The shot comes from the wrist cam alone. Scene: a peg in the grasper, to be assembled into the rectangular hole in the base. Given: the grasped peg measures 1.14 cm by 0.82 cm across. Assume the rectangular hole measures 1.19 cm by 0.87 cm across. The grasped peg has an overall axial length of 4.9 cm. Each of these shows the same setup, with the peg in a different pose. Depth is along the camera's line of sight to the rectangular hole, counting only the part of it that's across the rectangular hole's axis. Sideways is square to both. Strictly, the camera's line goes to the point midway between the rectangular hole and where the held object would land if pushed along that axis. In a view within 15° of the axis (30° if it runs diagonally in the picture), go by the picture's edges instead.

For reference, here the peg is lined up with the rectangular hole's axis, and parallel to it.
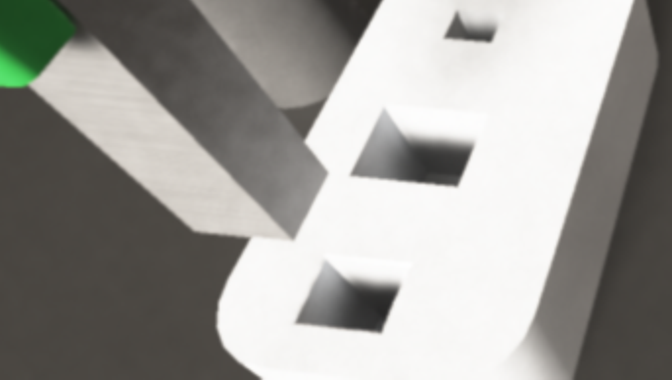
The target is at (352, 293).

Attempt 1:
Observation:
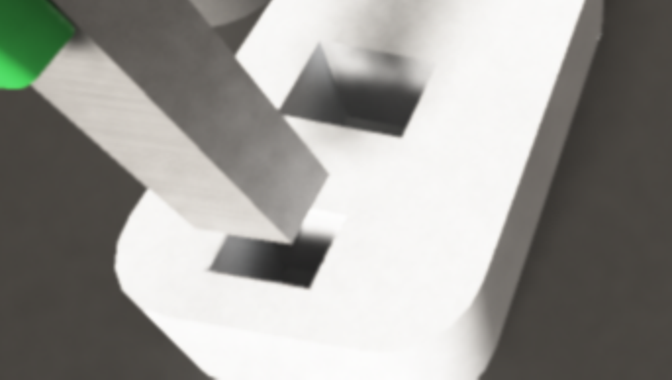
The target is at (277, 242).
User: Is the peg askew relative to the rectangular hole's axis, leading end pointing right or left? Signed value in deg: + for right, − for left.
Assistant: +7
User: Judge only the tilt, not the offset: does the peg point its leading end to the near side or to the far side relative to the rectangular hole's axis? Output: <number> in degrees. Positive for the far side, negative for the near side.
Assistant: -9
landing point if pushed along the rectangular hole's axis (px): (289, 244)
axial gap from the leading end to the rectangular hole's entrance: 11.5 mm

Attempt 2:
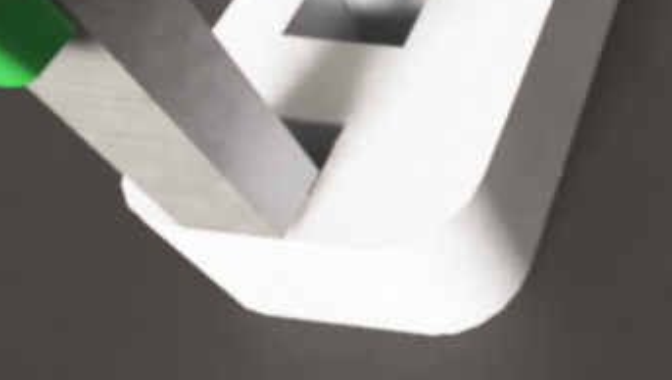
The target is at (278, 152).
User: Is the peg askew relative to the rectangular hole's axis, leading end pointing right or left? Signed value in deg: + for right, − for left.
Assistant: -1
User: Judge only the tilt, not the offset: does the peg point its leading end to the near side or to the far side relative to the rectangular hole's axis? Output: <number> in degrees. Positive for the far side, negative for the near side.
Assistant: +1
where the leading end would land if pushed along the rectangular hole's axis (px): (257, 204)
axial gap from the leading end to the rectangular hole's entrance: 0.7 mm

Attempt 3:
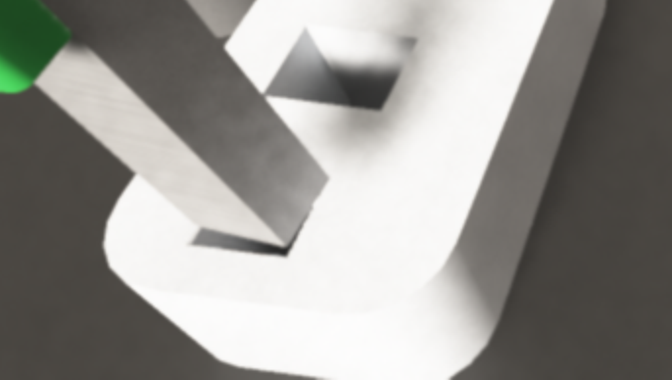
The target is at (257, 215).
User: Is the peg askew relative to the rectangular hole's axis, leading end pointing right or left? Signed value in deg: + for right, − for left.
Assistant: +2
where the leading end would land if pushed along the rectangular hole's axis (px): (298, 243)
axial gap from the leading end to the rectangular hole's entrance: 10.1 mm

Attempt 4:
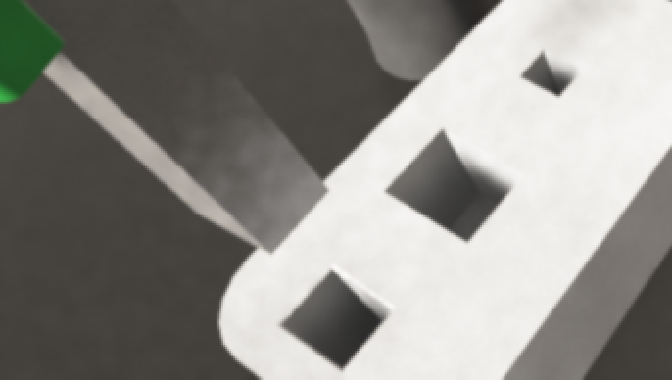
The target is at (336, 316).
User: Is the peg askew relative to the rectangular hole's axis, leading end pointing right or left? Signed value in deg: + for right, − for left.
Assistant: 0
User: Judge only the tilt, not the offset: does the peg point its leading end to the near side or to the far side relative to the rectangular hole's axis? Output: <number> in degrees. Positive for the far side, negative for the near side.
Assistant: 0
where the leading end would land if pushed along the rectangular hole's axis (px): (363, 305)
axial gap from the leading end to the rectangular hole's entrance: 29.9 mm

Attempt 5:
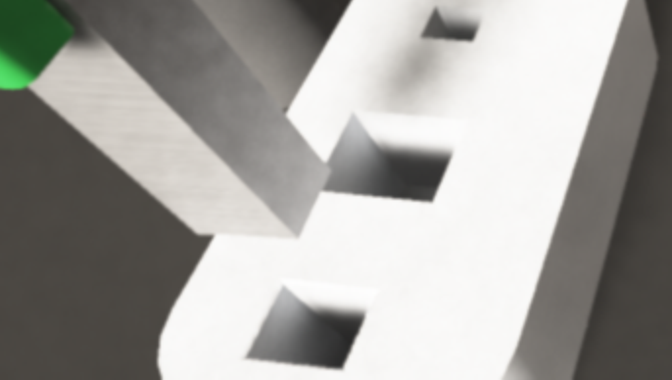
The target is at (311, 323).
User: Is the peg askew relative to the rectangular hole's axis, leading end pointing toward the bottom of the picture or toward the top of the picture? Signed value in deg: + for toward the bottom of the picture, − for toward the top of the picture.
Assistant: 0
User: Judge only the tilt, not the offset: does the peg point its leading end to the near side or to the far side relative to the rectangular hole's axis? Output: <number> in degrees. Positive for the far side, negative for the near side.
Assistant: 0
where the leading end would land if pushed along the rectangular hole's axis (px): (321, 258)
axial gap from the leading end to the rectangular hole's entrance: 14.7 mm

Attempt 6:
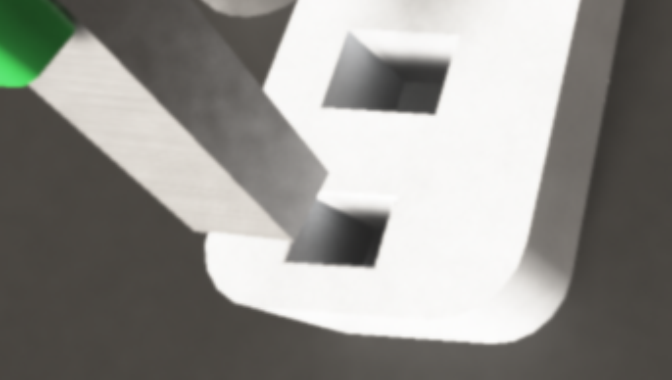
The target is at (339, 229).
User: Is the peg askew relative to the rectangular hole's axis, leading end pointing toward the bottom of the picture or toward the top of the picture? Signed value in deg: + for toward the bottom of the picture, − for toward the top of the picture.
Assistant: +12
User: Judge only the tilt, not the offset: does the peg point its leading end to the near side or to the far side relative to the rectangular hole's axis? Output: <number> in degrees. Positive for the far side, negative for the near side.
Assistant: -5
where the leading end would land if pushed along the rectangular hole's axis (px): (345, 240)
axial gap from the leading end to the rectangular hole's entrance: 20.0 mm

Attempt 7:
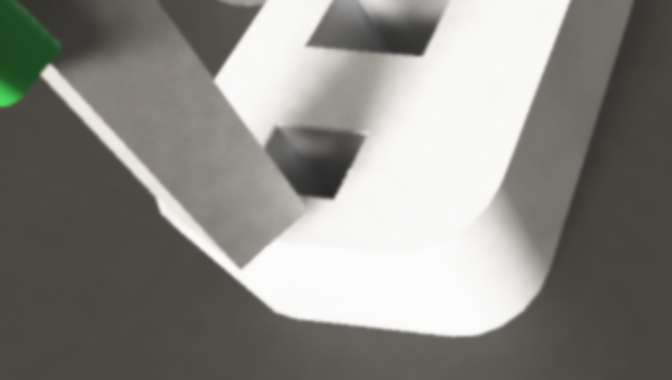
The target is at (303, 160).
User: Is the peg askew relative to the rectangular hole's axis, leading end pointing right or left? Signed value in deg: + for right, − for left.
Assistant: -3
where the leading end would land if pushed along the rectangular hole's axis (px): (262, 233)
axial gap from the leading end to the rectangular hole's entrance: 4.4 mm
